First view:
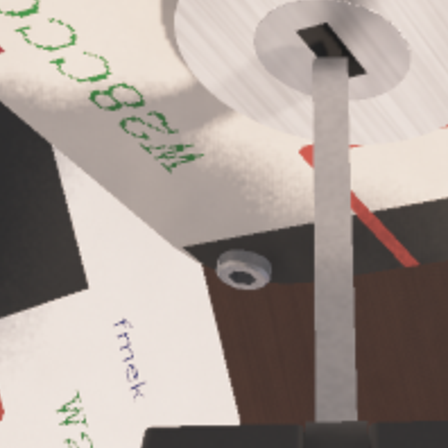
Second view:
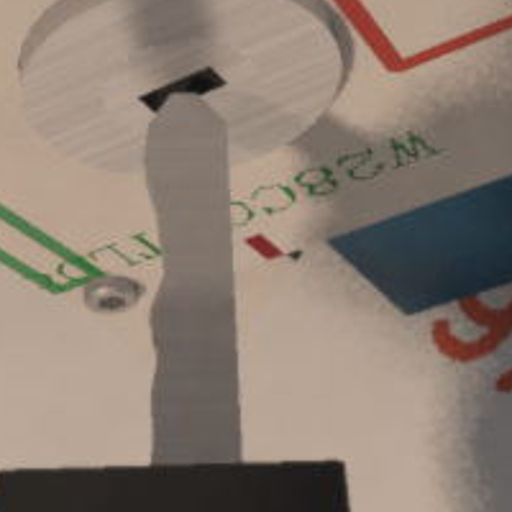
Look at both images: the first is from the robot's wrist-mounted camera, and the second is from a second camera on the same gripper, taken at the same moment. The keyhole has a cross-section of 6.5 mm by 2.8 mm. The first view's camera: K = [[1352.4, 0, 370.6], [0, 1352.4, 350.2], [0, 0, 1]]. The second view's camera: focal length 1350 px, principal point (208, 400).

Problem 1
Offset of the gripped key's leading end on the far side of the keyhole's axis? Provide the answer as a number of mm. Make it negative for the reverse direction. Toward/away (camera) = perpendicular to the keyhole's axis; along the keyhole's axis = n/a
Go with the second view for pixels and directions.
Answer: 0.0
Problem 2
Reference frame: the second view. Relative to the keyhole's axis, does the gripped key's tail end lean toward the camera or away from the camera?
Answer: Toward
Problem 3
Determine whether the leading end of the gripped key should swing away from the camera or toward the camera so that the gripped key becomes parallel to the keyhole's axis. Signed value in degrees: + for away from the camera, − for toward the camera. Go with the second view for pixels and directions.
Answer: -9
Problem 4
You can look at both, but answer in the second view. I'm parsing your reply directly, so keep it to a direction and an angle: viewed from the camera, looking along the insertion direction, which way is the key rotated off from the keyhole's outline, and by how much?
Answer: clockwise 29°
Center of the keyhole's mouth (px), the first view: (332, 52)
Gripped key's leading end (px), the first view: (330, 66)
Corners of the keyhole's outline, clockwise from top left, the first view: (294, 30), (327, 21), (368, 73), (337, 80)
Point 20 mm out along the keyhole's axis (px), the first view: (294, 277)
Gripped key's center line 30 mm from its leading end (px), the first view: (336, 412)
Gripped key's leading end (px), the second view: (184, 105)
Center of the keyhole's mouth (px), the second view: (182, 90)
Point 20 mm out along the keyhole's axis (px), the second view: (211, 326)
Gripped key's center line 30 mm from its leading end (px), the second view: (193, 452)
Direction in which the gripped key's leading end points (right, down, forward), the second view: [-0.03, -0.86, 0.51]
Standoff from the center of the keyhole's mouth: 1.4 mm
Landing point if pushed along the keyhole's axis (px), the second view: (182, 90)
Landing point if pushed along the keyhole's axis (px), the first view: (332, 52)
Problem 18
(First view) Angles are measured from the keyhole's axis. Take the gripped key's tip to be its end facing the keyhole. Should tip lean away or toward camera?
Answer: toward
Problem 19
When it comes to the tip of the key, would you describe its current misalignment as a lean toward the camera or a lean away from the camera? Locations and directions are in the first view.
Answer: Away
